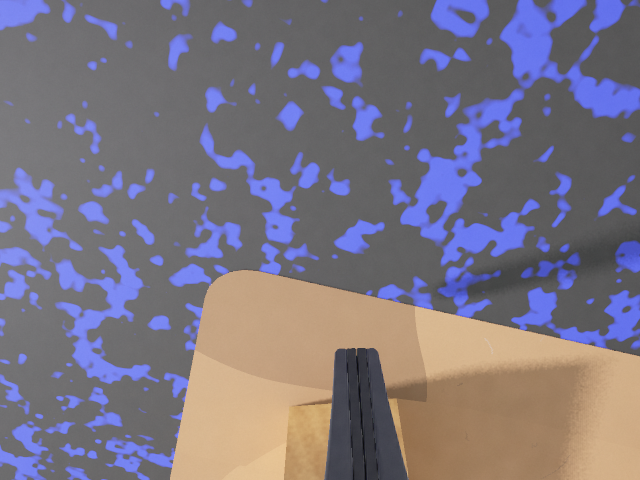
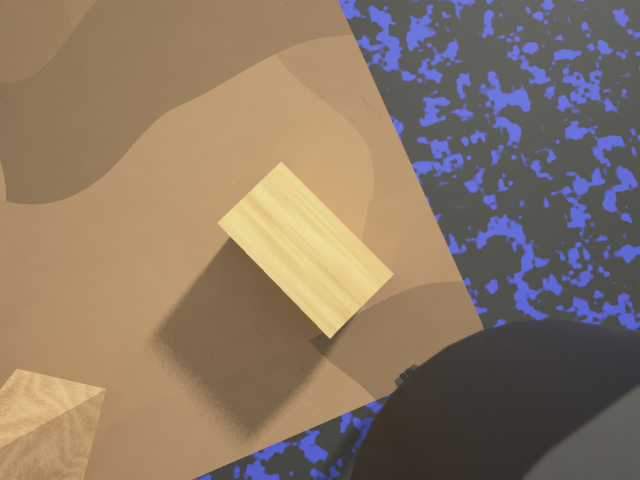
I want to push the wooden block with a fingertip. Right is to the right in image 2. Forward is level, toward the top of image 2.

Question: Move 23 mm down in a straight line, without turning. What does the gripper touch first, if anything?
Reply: The table
